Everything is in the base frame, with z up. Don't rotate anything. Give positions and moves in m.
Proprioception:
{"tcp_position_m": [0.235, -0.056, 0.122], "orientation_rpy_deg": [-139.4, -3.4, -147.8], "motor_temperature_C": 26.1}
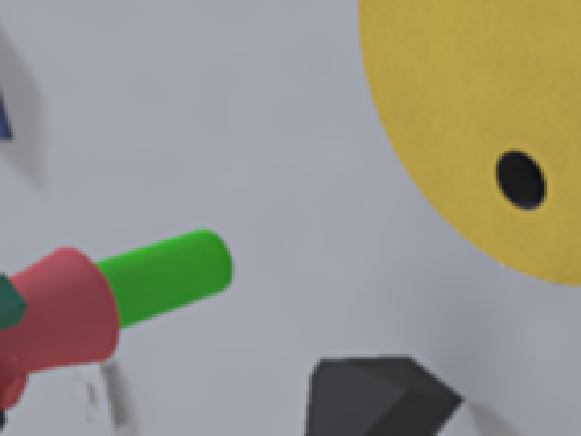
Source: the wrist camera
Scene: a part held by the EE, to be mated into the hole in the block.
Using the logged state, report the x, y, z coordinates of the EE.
[0.235, -0.056, 0.122]
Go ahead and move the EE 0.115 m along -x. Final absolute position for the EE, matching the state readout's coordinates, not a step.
[0.120, -0.056, 0.122]
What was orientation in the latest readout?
[-139.4, -3.4, -147.8]
